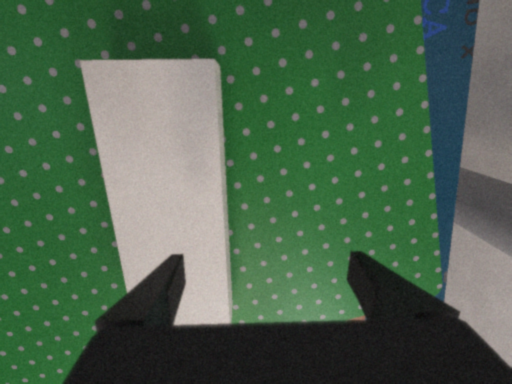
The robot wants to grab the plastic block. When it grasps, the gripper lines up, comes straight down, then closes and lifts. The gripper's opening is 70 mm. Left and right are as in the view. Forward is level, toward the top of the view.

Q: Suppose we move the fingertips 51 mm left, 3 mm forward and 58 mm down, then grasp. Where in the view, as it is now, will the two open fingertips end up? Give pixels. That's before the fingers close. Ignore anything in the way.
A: (119, 209) and (234, 208)

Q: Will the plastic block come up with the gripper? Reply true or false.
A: true
